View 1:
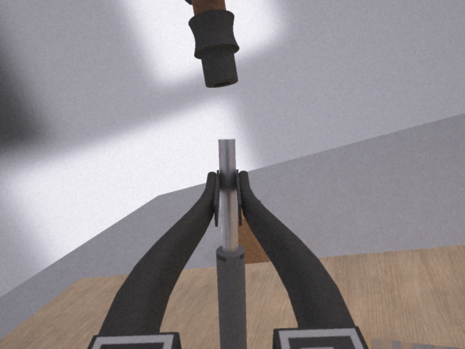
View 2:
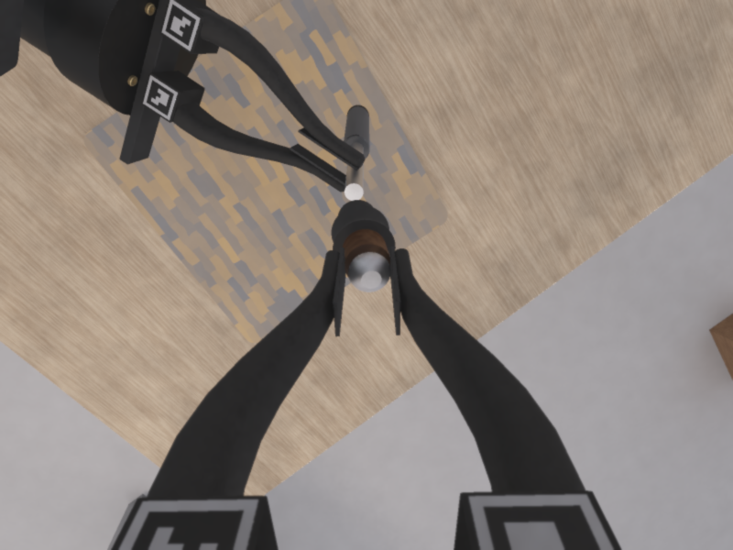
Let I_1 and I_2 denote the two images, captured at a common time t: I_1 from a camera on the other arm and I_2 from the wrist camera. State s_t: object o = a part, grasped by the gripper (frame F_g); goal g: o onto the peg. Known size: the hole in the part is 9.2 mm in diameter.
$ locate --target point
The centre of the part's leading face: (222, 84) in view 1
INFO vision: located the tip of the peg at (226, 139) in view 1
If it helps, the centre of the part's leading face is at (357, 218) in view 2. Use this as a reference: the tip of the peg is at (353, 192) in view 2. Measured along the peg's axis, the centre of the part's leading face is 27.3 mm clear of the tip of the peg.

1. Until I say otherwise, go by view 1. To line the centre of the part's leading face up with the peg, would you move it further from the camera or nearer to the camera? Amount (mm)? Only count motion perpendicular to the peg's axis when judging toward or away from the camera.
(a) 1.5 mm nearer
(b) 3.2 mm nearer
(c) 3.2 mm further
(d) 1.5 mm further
a

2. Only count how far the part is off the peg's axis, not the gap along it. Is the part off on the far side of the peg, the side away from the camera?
Yes

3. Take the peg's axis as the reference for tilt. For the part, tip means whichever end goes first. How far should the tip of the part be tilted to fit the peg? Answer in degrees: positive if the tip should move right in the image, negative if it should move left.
-8°

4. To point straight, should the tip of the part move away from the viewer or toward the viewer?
away
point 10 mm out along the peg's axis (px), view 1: (225, 119)
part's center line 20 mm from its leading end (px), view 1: (215, 42)
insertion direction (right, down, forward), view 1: [0.03, 0.98, 0.18]
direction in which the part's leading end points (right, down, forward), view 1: [0.16, 0.98, 0.14]
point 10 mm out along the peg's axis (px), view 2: (353, 201)
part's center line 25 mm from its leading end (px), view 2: (363, 243)
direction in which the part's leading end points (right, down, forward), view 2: [-0.11, -0.49, 0.87]
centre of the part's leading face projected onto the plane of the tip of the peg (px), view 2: (358, 191)
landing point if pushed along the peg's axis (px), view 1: (224, 139)

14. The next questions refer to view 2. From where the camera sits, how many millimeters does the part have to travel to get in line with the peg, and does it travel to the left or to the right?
2.0 mm, to the left

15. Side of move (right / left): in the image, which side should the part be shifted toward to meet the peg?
Left
